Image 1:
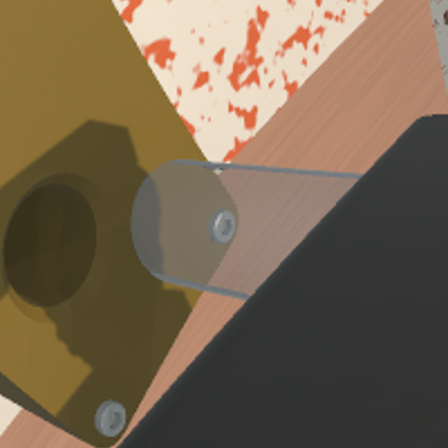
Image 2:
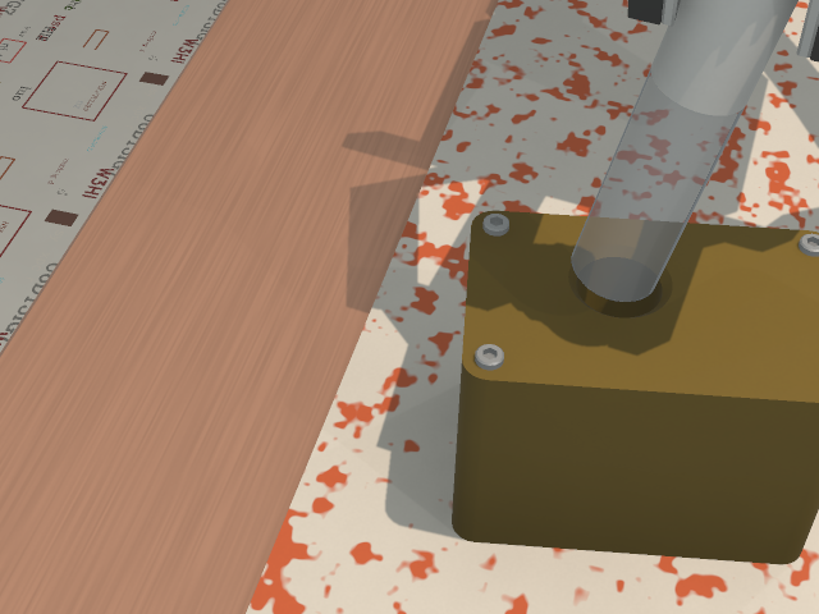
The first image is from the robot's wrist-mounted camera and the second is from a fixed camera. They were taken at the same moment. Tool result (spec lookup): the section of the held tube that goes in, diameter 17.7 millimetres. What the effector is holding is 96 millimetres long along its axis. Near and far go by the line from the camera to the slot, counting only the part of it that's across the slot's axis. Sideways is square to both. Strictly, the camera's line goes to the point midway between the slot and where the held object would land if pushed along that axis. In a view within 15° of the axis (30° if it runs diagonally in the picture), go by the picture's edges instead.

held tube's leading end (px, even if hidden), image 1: (176, 221)

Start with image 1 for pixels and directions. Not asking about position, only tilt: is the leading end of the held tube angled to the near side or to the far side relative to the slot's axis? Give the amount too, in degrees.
11 degrees to the far side

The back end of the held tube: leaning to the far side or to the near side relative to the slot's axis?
near side

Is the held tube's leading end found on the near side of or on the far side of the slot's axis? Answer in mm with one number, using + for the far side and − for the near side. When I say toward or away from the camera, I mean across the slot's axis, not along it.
8.2

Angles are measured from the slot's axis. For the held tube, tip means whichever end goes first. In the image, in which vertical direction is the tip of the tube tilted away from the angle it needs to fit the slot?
Down

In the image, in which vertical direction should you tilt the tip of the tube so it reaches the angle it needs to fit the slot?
Up
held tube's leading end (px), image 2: (612, 272)
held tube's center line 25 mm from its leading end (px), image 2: (655, 179)
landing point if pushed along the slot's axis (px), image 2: (604, 319)
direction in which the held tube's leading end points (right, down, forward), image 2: [-0.22, 0.68, 0.70]
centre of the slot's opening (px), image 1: (59, 249)
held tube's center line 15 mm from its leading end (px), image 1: (243, 231)
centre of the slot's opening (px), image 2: (620, 280)
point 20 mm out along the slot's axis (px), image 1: (153, 284)
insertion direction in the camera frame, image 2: [-0.02, 0.70, 0.72]
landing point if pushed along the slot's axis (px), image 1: (114, 201)
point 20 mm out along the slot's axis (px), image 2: (633, 210)
